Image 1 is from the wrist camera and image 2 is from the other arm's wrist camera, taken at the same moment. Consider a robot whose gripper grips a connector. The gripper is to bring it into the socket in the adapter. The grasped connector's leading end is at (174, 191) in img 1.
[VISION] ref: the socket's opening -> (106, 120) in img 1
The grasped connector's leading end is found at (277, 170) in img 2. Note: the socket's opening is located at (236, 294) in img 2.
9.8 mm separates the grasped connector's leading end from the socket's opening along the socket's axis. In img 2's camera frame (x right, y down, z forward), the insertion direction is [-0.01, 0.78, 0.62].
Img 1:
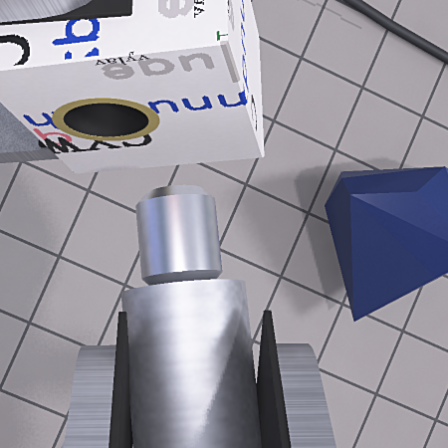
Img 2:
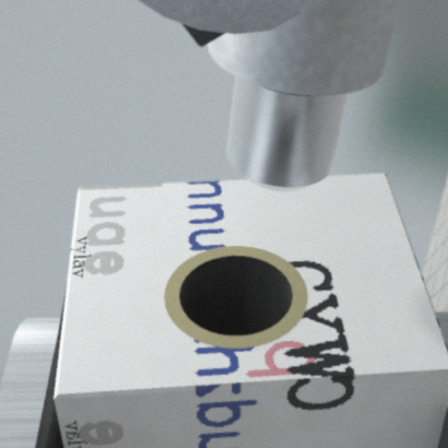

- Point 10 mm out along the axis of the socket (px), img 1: (105, 186)

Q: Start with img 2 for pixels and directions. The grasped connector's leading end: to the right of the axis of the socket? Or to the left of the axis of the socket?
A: Right
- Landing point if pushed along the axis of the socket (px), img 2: (275, 238)
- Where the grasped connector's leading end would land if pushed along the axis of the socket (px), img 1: (173, 128)
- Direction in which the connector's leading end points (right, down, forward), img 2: [-0.12, 0.82, 0.56]

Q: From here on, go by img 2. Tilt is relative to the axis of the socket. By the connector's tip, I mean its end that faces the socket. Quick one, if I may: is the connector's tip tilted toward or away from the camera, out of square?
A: Toward

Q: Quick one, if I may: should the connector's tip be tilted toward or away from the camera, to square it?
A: Away
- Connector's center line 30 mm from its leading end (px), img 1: (193, 402)
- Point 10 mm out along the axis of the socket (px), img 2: (235, 222)
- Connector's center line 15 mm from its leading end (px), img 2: (297, 43)

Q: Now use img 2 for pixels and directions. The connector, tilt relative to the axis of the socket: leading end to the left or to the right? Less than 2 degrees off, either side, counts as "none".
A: Left

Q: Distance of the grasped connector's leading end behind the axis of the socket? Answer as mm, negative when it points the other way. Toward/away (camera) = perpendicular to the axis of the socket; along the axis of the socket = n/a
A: 9.2

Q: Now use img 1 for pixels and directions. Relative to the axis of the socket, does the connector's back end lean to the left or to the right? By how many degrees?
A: Right, 5 degrees

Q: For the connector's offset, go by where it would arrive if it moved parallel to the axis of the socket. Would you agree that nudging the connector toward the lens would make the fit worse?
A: No

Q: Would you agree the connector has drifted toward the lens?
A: No
